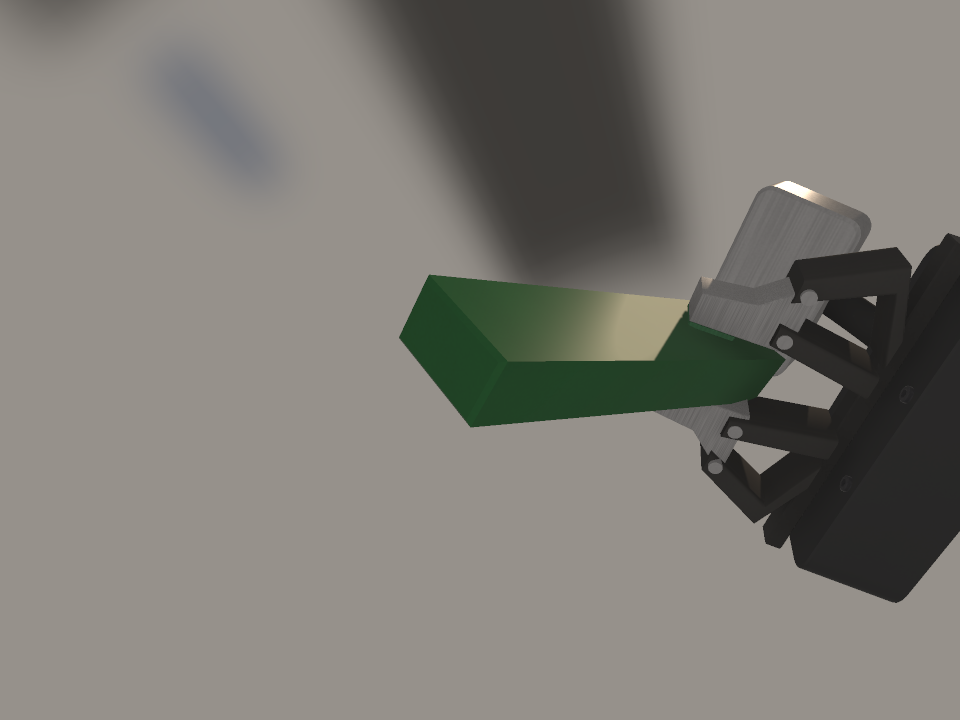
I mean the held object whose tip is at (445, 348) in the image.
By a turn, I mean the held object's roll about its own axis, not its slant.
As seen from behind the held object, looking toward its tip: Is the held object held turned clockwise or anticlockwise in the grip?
Anticlockwise
